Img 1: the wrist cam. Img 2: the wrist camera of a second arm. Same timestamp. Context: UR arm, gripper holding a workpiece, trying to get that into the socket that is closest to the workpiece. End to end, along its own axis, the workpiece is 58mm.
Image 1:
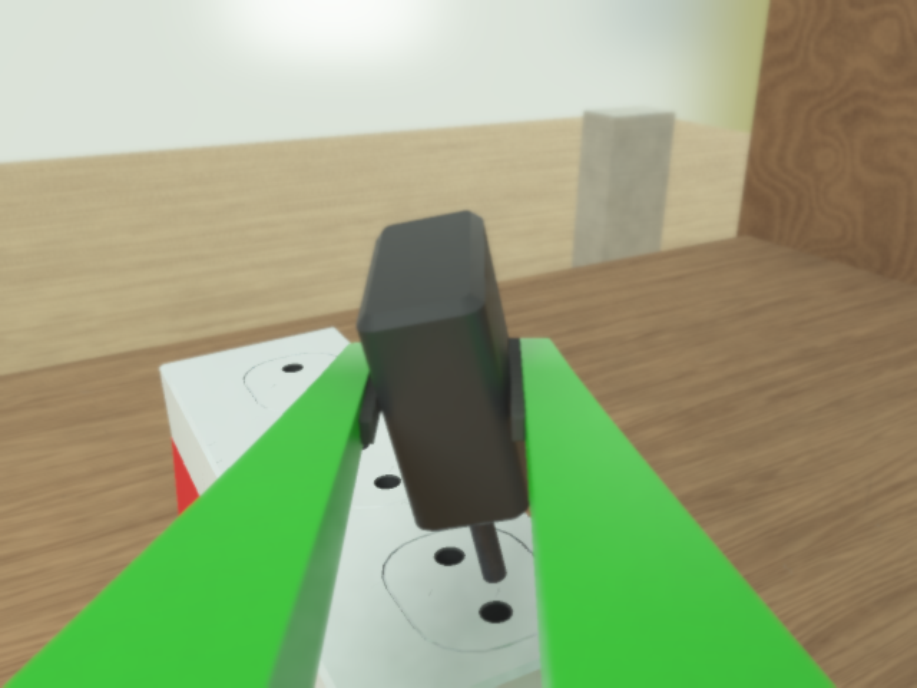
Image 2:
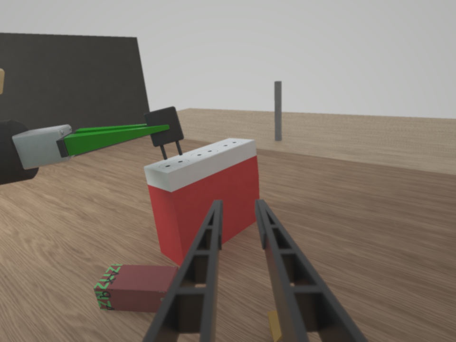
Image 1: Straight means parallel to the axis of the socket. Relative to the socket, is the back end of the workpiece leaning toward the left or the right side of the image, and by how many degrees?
Toward the left side, 10 degrees
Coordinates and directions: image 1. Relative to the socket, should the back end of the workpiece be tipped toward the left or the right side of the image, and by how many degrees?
Toward the right side, 10 degrees
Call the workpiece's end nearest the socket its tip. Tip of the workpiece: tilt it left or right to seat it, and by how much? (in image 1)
Left by 10°
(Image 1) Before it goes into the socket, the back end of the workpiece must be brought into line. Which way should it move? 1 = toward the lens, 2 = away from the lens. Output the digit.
2
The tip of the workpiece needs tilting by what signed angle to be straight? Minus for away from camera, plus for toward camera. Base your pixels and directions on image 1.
+5°
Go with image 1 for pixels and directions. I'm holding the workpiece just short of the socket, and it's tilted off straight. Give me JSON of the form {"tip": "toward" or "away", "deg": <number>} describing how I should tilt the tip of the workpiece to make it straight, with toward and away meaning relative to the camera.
{"tip": "toward", "deg": 5}
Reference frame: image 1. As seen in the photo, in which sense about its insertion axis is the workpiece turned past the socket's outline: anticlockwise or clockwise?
clockwise
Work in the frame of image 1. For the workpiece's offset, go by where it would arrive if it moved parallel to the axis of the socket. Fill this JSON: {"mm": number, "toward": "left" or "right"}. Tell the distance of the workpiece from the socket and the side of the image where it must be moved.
{"mm": 4.5, "toward": "left"}
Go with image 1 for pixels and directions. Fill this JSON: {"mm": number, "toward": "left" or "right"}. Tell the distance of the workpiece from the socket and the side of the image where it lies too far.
{"mm": 4.5, "toward": "right"}
